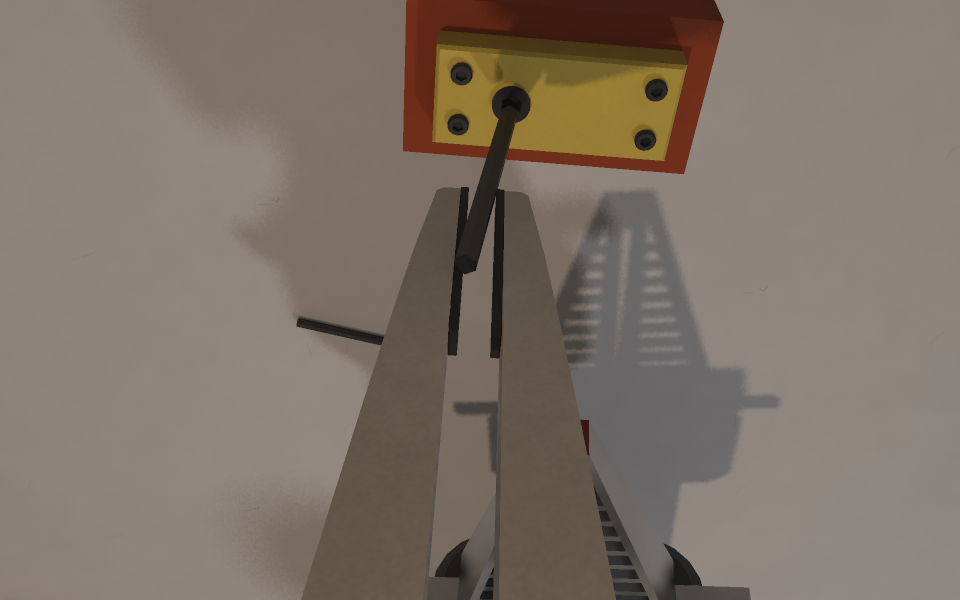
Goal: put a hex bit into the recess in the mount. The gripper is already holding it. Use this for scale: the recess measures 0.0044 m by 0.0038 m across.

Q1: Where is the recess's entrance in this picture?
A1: (511, 106)
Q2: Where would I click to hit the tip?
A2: (509, 113)
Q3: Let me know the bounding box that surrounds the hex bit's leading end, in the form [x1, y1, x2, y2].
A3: [501, 105, 517, 121]
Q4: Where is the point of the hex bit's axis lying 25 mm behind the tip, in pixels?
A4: (493, 166)
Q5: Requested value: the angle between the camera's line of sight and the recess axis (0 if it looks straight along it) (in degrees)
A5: 27
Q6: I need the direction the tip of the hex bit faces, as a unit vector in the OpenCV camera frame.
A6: [0.15, -0.57, 0.81]
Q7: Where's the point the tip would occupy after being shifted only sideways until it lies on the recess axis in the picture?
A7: (511, 115)
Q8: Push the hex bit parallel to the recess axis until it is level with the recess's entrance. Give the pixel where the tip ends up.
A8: (509, 104)
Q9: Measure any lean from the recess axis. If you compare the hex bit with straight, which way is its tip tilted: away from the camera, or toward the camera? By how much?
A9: Away from the camera, 5 degrees
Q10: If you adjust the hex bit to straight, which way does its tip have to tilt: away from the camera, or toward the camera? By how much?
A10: Toward the camera, 5 degrees
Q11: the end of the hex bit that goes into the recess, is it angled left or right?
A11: right
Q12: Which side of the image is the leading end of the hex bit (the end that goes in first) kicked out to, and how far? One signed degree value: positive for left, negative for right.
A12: -6°
